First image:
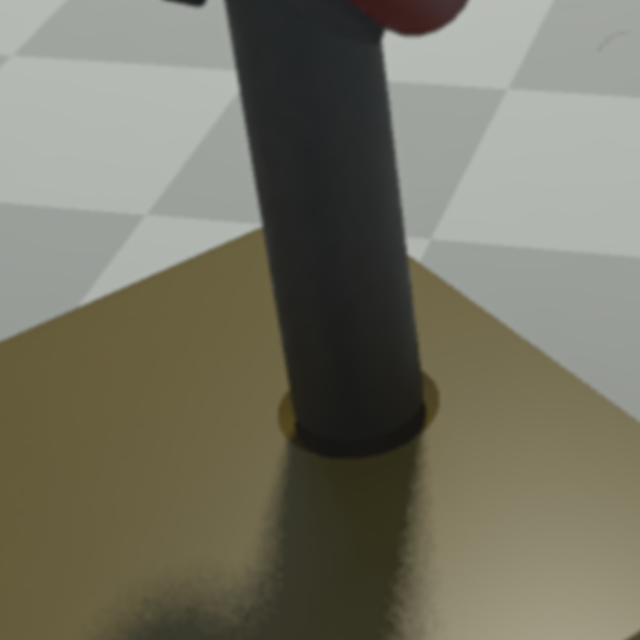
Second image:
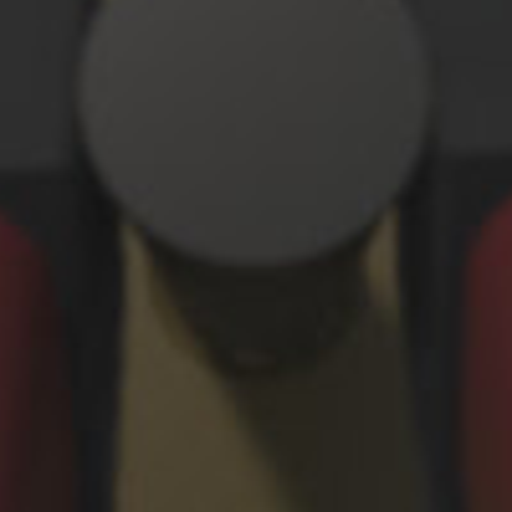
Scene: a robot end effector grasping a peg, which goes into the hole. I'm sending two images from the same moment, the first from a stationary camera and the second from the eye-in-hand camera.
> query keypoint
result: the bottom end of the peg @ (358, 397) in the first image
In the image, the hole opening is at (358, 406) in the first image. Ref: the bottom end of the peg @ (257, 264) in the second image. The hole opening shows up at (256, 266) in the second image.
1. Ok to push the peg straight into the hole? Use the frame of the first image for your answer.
Yes. It's lined up and straight, so push it straight in.
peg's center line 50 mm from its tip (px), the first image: (306, 37)
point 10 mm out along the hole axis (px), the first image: (349, 341)
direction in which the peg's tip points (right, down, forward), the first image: [0.05, 0.83, 0.56]
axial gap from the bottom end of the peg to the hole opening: 0.0014 m
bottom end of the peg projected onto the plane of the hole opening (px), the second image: (257, 266)
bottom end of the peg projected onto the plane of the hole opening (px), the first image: (359, 406)
